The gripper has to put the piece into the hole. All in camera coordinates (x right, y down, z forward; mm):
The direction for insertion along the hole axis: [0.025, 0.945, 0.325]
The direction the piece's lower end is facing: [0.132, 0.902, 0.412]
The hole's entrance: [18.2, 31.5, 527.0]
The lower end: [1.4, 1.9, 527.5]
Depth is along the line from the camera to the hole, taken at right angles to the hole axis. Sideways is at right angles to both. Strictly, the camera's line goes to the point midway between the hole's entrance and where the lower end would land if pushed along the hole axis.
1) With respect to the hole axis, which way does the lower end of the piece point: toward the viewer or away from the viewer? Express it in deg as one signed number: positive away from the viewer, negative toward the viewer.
6

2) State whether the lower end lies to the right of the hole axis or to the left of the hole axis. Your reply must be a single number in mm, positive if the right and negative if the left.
-16.2

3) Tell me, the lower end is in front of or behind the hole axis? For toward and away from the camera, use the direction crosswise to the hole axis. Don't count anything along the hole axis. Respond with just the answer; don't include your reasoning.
Behind

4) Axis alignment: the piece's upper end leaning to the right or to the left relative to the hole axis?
Left
